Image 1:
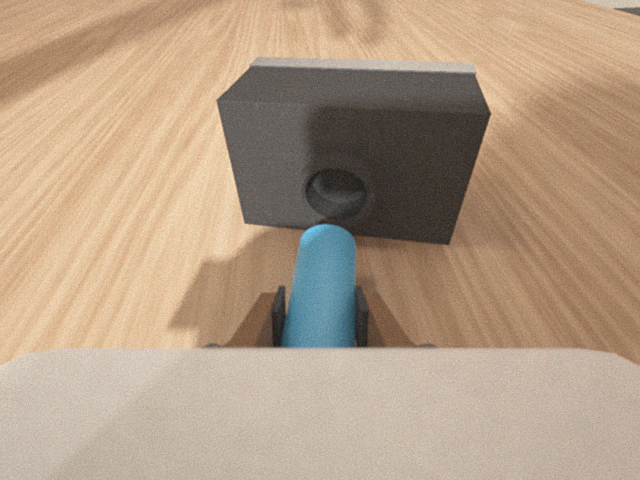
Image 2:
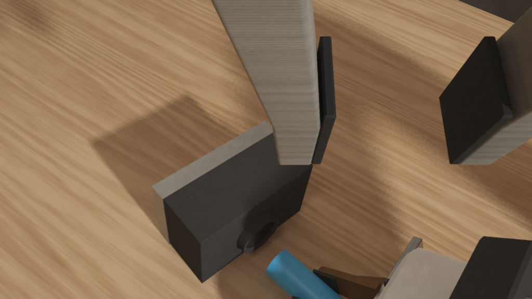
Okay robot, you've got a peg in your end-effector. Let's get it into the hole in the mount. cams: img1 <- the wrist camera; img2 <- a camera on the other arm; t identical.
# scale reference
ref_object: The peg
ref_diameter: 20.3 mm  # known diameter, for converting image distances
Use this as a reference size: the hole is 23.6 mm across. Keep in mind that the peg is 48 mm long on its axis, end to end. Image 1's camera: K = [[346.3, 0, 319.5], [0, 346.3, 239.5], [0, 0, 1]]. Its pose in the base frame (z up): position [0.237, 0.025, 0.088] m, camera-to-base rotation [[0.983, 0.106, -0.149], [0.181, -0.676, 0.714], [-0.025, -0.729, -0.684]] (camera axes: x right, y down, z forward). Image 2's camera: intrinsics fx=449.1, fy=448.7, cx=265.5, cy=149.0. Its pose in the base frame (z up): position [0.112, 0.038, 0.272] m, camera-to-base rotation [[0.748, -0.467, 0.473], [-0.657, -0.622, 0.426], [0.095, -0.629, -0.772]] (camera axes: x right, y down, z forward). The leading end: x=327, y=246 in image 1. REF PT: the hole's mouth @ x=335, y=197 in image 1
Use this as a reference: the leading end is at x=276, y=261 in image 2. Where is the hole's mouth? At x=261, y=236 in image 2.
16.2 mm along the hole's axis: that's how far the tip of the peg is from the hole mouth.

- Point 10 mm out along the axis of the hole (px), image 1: x=330, y=214
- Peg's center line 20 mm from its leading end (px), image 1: x=323, y=289
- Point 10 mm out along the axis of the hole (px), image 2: x=271, y=247
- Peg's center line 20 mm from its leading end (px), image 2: x=299, y=282
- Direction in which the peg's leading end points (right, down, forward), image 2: [-0.73, -0.56, 0.39]
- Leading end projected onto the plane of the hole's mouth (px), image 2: x=259, y=243
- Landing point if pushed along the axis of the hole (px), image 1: x=334, y=217
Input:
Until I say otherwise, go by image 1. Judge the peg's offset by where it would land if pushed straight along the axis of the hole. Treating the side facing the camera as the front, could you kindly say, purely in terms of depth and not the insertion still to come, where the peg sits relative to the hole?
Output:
Behind it
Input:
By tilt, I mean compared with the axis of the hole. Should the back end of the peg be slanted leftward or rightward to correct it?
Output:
It should be slanted leftward.
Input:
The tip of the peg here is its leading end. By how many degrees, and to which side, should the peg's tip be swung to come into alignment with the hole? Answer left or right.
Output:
6 degrees, right
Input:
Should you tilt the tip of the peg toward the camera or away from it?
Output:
toward
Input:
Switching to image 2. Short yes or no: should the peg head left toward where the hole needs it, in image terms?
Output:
No
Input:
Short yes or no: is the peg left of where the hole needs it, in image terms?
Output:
Yes
